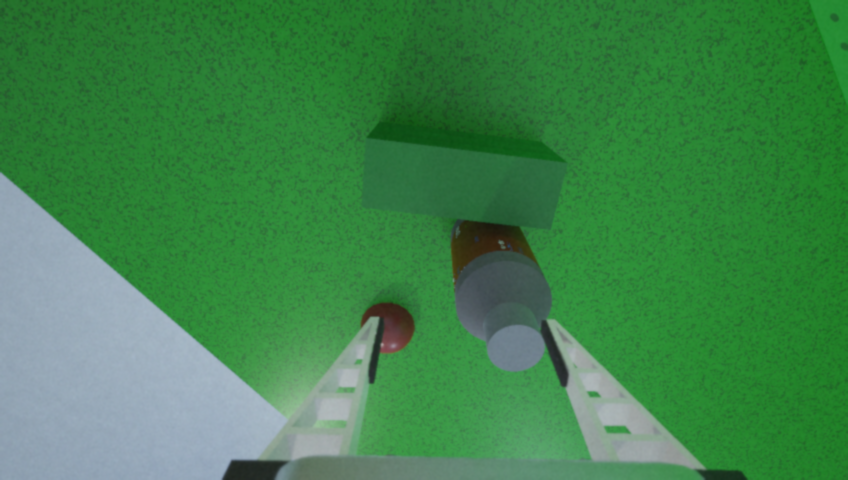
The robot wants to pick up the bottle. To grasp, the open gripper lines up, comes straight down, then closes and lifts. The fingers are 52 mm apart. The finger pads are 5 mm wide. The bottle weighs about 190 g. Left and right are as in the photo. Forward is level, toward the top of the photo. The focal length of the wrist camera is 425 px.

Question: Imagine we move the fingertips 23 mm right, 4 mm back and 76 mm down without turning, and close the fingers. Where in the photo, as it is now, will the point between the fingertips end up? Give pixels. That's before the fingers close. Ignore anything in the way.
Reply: (499, 243)

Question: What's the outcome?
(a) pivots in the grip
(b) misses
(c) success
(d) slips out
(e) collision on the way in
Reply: b

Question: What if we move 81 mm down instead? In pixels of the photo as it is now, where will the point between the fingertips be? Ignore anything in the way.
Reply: (452, 231)

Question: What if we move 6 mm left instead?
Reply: (445, 323)
